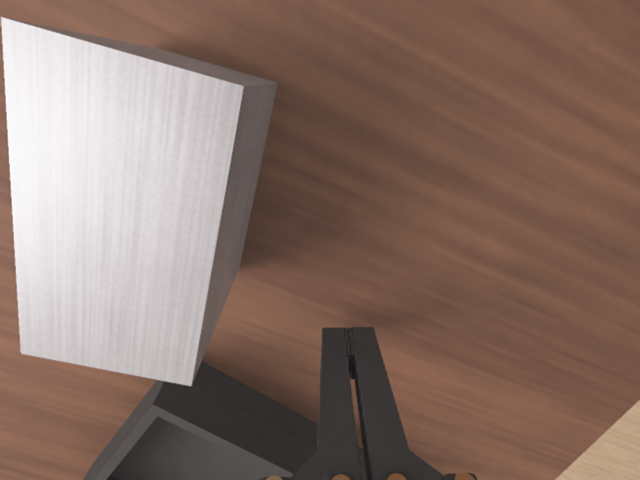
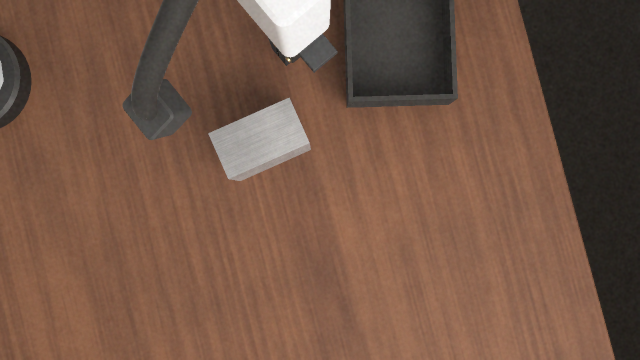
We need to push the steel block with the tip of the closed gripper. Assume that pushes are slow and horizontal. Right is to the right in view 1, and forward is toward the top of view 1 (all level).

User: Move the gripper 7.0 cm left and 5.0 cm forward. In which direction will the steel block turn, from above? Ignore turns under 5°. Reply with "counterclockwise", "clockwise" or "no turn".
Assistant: clockwise

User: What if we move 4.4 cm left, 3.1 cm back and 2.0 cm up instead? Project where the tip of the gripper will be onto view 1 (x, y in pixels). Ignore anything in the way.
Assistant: [227, 445]

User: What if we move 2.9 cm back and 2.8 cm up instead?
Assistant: [351, 462]
